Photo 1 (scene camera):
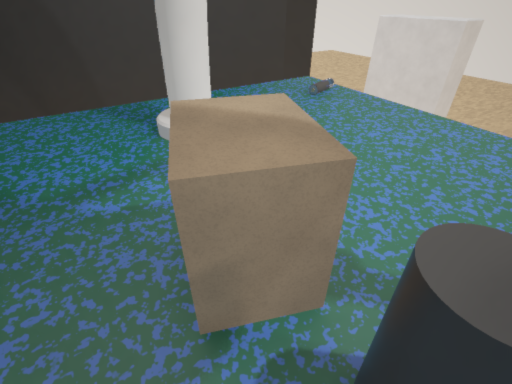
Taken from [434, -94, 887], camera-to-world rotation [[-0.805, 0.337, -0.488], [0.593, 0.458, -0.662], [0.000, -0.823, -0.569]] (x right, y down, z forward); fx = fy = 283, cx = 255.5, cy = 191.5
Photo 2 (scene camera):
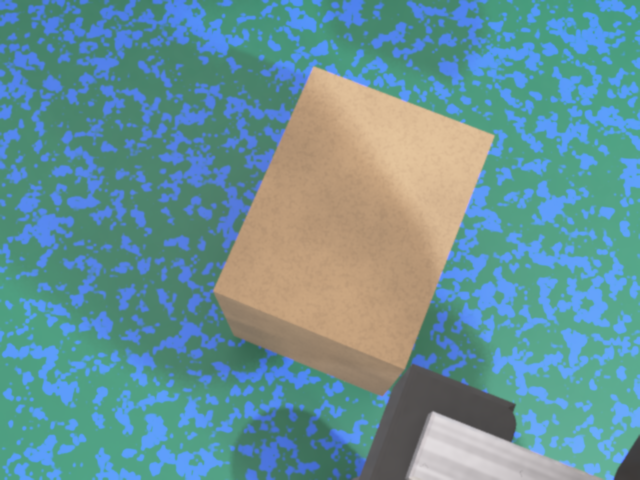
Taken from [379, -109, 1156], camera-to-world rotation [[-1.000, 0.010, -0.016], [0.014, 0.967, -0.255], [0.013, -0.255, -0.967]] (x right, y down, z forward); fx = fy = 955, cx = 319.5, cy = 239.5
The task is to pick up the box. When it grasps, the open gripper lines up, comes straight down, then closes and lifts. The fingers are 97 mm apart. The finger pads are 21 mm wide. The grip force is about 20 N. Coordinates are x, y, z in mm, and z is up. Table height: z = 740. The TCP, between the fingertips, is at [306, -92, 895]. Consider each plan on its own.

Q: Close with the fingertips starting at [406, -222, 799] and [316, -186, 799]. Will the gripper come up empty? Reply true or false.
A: false

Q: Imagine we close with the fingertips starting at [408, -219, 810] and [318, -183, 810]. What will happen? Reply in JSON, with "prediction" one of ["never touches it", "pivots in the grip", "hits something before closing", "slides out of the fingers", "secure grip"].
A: {"prediction": "secure grip"}
